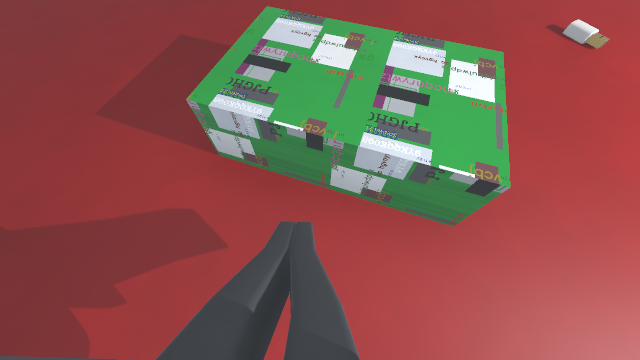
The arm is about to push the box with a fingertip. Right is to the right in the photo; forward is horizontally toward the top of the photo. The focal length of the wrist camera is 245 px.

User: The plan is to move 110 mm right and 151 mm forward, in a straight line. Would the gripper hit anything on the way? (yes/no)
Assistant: yes

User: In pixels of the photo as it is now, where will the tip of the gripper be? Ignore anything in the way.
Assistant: (455, 38)

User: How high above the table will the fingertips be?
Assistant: 33 mm
